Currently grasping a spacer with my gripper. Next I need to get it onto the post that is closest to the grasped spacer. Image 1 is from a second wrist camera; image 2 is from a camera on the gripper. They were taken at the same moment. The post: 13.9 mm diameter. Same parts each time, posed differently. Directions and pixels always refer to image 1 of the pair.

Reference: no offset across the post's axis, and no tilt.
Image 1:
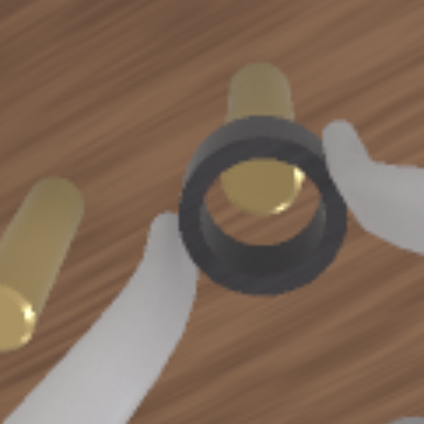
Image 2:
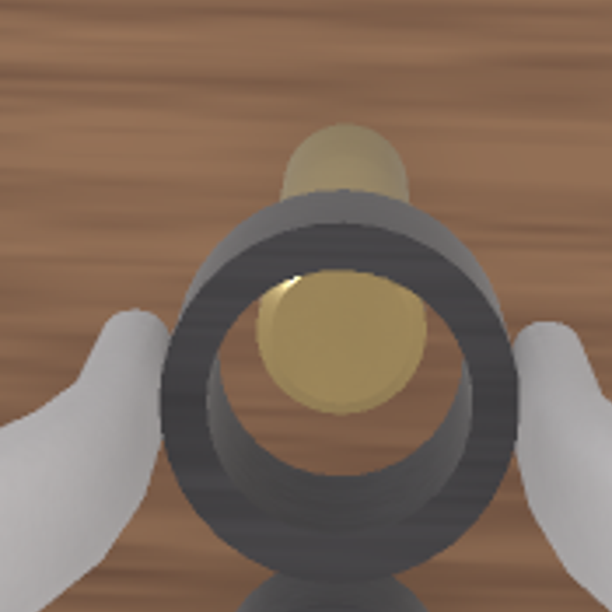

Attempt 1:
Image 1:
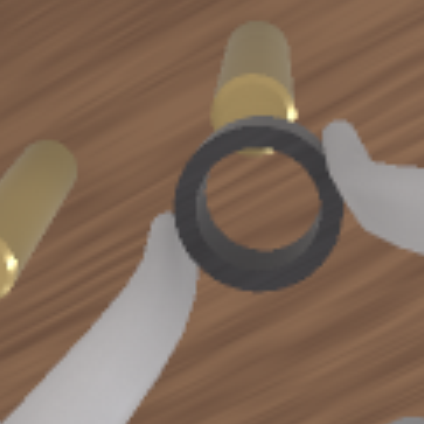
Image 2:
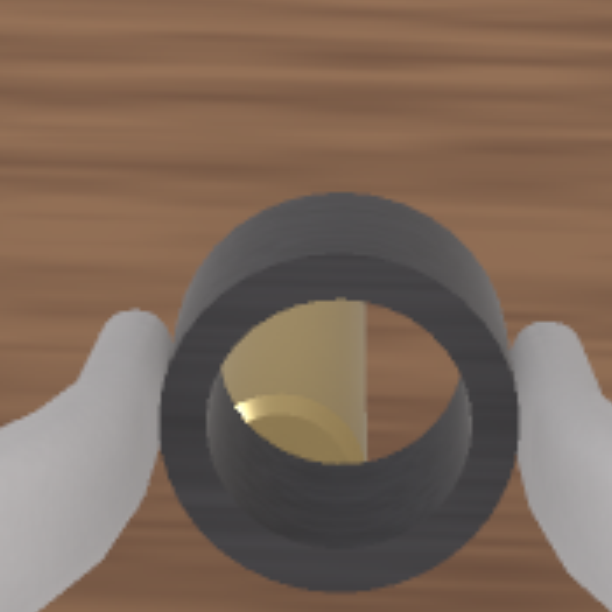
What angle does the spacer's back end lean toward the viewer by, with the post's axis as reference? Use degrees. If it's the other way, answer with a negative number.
+6.0
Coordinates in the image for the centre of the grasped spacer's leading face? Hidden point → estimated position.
(263, 193)
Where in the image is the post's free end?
(253, 117)
